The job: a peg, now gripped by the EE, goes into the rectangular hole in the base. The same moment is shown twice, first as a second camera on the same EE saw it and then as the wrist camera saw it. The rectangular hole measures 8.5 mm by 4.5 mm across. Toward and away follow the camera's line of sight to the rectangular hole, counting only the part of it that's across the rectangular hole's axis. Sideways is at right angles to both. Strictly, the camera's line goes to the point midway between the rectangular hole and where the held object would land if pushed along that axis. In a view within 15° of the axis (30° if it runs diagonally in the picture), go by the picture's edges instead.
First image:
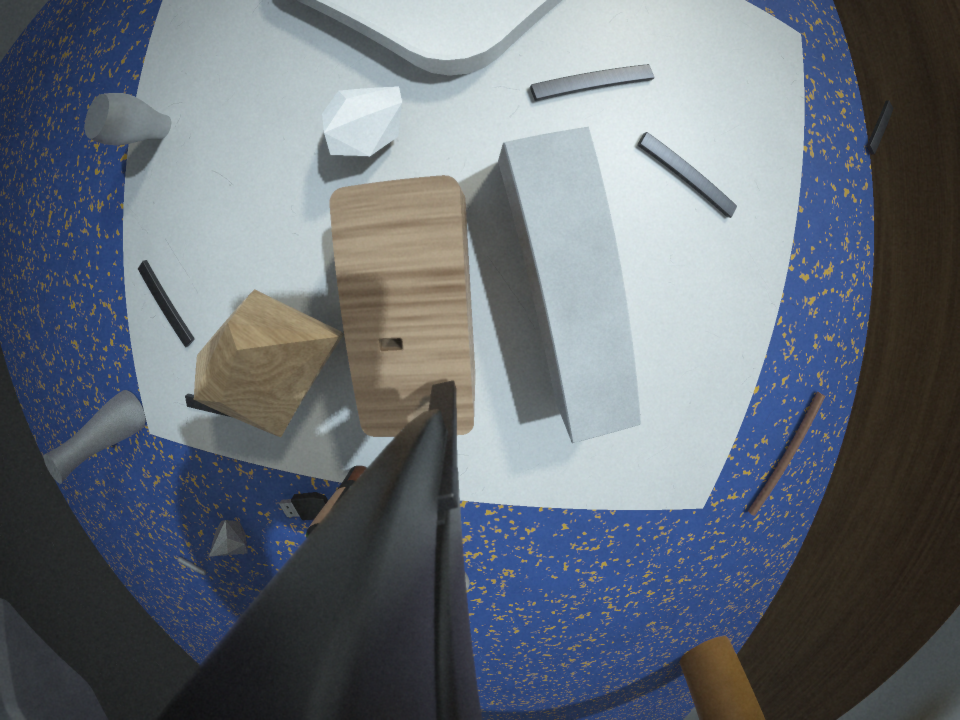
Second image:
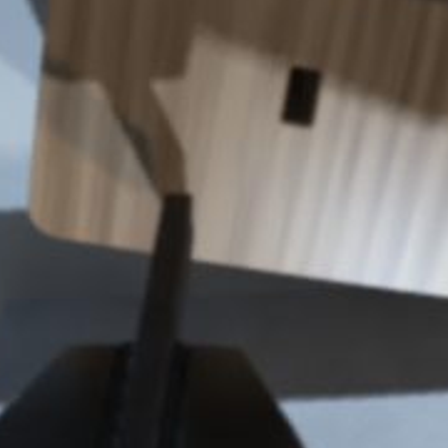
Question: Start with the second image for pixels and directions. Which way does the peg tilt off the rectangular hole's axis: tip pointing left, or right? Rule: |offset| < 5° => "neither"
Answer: neither
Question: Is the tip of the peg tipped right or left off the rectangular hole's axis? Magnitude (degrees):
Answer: 0°
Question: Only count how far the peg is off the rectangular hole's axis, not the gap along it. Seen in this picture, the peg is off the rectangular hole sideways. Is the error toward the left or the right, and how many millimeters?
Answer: Toward the left, 17.0 mm
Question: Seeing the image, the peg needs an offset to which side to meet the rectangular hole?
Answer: The right
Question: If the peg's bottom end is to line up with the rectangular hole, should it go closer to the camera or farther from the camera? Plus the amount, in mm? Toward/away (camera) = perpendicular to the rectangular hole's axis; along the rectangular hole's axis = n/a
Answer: closer, 16.7 mm
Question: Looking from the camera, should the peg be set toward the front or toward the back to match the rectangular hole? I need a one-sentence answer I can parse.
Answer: It should be set toward the front.
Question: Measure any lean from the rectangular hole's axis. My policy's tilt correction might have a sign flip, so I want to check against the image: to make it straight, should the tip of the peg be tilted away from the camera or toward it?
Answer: The tip should be tilted away from the camera.
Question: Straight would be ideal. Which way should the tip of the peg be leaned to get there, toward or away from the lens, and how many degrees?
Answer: Away from the lens, 3°
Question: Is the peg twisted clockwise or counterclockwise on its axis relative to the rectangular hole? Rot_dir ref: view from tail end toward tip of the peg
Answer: counterclockwise
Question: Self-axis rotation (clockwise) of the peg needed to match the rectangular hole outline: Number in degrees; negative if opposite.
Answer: 10
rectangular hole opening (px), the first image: (390, 345)
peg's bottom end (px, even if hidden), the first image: (444, 387)
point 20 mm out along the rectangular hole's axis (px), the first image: (376, 364)
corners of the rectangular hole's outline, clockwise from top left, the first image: (378, 339), (401, 338), (402, 350), (380, 351)
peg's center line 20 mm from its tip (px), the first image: (442, 413)
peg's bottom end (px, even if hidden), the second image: (179, 217)
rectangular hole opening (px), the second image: (301, 96)
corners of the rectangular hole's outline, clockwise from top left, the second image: (290, 65), (321, 70), (310, 126), (280, 121)
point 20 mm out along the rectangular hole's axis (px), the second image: (309, 139)
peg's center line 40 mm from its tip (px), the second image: (152, 383)
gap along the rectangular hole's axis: 6.3 mm
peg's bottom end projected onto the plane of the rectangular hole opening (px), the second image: (181, 200)
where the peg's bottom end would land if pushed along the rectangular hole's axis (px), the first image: (445, 380)
